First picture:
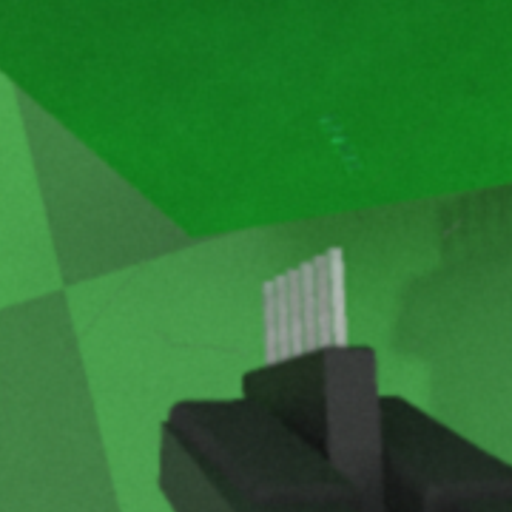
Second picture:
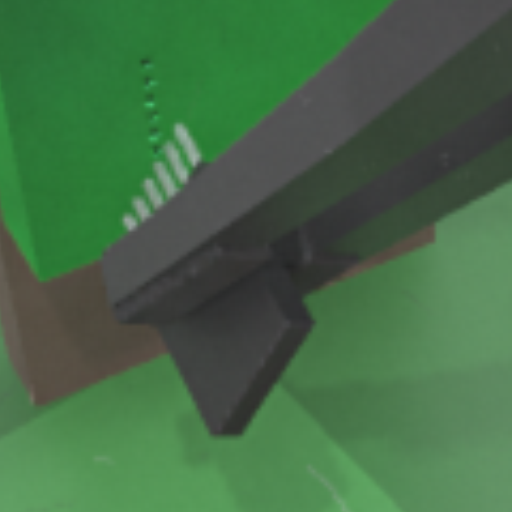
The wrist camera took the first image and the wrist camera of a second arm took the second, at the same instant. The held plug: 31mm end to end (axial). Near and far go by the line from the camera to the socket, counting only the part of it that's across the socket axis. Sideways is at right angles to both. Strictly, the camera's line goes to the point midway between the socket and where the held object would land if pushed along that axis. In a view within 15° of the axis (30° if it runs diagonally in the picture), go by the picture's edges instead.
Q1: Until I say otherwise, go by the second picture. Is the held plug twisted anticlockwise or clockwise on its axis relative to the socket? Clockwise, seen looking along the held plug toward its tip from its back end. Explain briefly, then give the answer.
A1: Across its tip, its midline runs from (126, 220) to (179, 124)
Matched to the socket, that would run from (157, 216) to (147, 127)
So it's rolled about 31° clockwise
=> clockwise

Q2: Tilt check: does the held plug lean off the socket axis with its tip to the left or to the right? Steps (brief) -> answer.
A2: Tip at (152, 173)
30 mm back along its center line: (260, 377)
If it were straight, that would be at (283, 363)
The difference has a component of 26.6 px to the left
At about 10.29 px/mm, that's 26.6 / 10.29 = 2.6 mm
Its back end leans asin(2.6 / 30) = 5° that way, so its tip points to the right
=> right

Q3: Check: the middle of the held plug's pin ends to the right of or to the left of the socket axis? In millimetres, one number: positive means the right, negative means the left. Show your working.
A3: Tip at (152, 173), socket at (152, 108)
Gap along the axis ≈ 9.2 mm
Pushed straight in, it lands at (117, 121)
Its miss has a component of 36.4 px to the left
Scale that way ≈ 9.16 px/mm
Offset = 36.4 / 9.16 = 4.0 mm
=> -4.0

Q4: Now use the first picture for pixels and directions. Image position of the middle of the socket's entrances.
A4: (341, 143)

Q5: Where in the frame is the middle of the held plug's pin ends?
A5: (298, 267)

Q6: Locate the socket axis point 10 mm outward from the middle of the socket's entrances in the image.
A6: (359, 268)

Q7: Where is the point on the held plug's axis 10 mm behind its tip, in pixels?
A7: (304, 396)

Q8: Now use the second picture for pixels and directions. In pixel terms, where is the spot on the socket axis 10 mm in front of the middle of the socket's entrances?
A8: (191, 164)

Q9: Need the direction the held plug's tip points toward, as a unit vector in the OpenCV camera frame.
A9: [-0.38, -0.73, 0.57]

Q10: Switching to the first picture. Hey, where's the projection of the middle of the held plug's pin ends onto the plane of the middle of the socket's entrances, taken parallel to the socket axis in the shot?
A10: (283, 155)
